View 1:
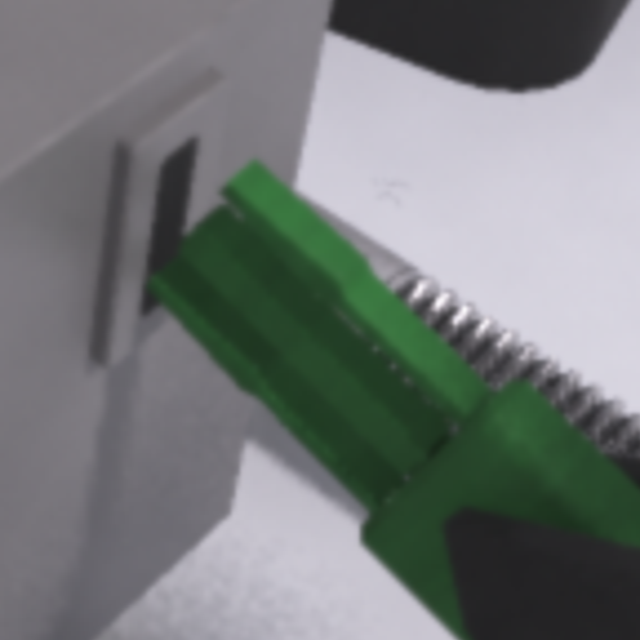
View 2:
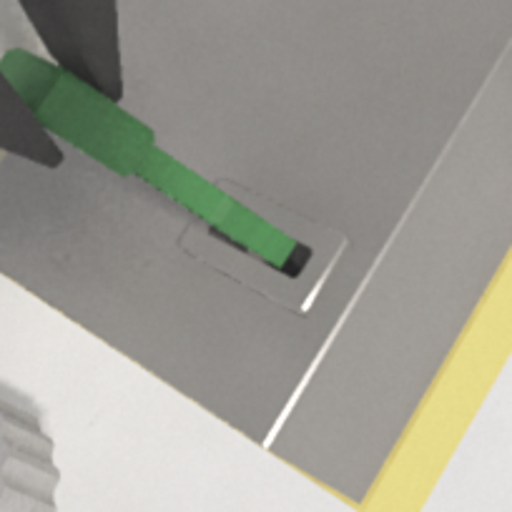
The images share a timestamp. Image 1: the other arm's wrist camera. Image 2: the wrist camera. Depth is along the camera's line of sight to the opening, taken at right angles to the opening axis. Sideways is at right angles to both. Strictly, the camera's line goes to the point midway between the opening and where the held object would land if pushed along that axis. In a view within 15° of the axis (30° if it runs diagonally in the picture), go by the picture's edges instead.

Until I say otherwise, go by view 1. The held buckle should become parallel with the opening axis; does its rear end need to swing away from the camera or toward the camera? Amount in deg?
Toward, 16°
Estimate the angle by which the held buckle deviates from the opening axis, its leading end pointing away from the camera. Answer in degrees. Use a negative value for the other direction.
-16
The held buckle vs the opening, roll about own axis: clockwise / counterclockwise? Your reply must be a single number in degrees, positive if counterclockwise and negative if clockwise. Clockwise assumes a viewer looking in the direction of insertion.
-4
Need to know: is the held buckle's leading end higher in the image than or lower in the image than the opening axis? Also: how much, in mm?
Higher, 1.9 mm
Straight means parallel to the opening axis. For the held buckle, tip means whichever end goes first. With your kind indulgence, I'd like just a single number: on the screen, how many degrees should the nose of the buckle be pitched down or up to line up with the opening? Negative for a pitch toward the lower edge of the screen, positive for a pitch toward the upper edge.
-11°
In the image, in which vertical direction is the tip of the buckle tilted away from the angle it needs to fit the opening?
Up
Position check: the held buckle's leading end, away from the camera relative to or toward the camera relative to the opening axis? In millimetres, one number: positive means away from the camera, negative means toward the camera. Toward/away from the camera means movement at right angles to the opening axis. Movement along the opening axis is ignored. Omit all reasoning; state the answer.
-2.3
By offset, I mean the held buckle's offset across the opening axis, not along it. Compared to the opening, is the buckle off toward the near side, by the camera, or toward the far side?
Toward the near side, 2.3 mm.
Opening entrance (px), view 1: (168, 229)
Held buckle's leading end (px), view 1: (199, 224)
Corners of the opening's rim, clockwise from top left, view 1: (161, 160), (200, 131), (175, 292), (137, 322)
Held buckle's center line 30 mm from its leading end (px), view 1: (448, 470)
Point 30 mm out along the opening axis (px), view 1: (442, 414)
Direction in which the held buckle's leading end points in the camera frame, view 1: [-0.69, -0.68, 0.25]
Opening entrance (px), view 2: (258, 241)
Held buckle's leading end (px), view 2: (261, 239)
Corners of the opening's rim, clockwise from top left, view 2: (223, 204), (315, 250), (296, 281), (205, 232)
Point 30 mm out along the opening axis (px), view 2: (148, 150)
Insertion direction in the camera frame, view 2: [0.46, 0.49, 0.74]
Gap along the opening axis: 3.2 mm
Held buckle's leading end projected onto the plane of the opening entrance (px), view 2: (271, 247)
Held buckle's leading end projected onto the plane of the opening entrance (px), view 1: (171, 205)
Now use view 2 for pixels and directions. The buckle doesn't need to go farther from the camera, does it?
Yes, it does.
